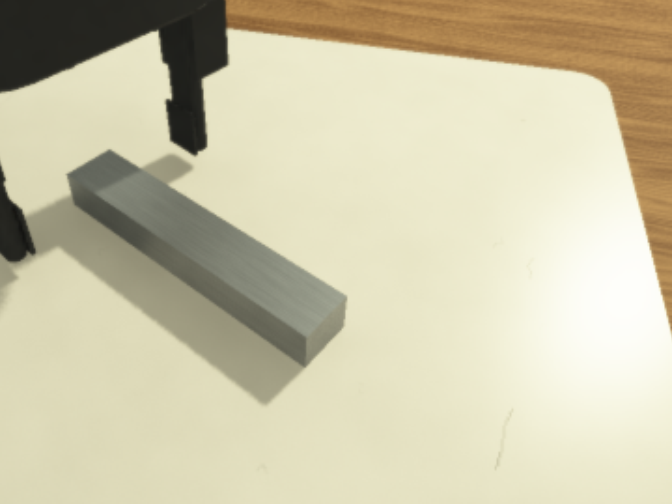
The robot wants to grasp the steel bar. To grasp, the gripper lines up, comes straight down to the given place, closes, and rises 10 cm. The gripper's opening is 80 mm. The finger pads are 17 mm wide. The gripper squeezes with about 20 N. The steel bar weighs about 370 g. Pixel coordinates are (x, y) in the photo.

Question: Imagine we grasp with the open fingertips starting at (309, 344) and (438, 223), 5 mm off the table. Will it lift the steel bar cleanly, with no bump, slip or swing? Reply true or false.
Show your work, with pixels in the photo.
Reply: Way in: a finger hits the steel bar at (315, 329).
Answer: false
